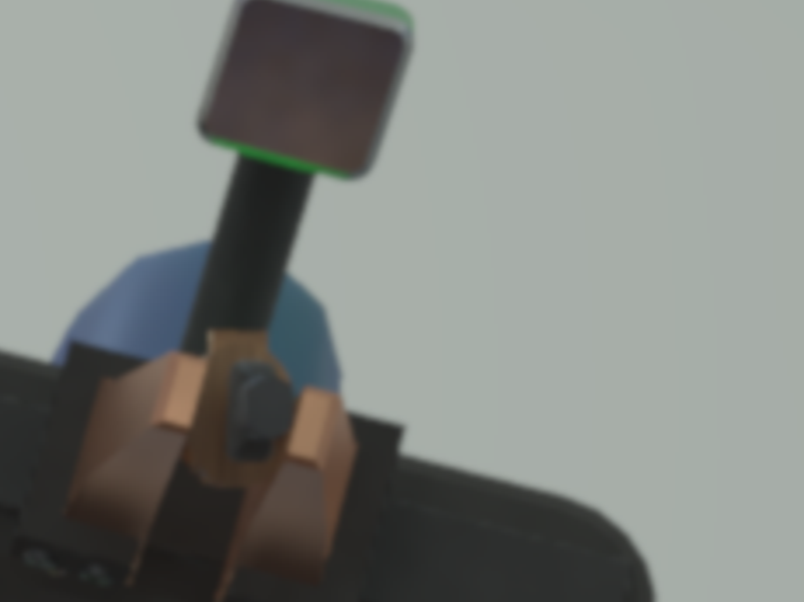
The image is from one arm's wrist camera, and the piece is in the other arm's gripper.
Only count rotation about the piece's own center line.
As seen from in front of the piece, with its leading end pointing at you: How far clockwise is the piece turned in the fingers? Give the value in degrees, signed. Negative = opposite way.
-12
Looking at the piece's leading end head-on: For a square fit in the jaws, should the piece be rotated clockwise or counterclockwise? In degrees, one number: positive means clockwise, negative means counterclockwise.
12
